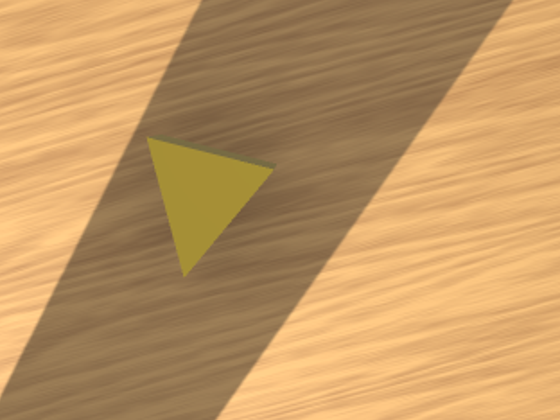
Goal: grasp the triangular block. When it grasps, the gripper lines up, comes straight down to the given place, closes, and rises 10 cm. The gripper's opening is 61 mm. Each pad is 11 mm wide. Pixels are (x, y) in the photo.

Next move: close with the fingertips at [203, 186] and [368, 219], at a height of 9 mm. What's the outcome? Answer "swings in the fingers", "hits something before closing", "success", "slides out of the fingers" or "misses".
hits something before closing
